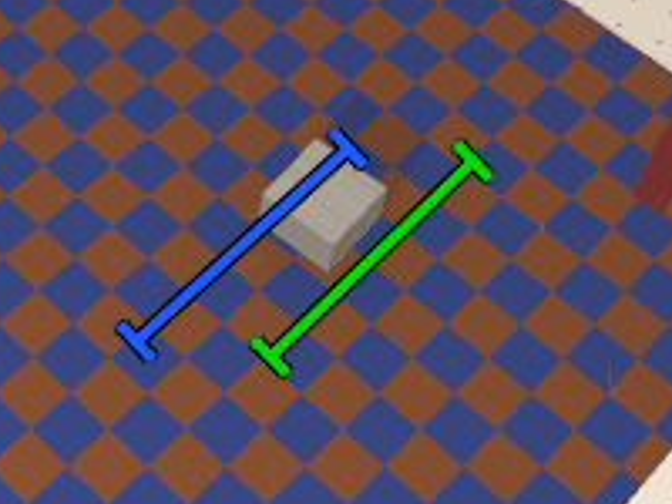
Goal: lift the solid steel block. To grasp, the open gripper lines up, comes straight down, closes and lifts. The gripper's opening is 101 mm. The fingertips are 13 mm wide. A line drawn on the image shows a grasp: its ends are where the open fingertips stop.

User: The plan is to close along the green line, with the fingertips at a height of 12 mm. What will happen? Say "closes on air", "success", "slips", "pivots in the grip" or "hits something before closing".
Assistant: closes on air
